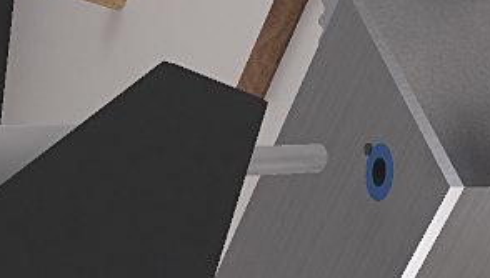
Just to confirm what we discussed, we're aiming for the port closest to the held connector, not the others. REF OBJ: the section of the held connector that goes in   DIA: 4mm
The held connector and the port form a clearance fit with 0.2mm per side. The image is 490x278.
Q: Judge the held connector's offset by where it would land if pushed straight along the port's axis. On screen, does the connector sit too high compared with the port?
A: Yes
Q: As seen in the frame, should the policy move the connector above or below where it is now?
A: Below
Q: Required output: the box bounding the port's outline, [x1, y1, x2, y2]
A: [372, 157, 386, 186]
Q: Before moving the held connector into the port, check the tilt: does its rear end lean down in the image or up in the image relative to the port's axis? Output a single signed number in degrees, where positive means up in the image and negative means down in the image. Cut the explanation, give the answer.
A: -2
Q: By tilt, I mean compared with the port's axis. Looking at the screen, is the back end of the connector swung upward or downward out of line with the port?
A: downward
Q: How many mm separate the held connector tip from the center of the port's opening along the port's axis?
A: 9.8 mm
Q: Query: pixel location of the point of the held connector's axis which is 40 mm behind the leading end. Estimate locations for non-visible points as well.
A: [23, 170]
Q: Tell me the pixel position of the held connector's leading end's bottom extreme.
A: [322, 167]
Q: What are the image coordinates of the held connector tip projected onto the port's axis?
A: [320, 172]
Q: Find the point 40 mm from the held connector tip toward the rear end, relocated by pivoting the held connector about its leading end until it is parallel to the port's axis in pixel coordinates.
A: [13, 155]
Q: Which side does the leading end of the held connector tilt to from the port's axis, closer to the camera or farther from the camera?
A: farther
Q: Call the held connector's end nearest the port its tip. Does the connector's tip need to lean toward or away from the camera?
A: It needs to lean toward the camera.
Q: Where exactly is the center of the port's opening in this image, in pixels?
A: [379, 171]
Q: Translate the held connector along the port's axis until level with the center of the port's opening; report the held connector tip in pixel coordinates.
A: [381, 158]
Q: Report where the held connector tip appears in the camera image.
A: [322, 157]
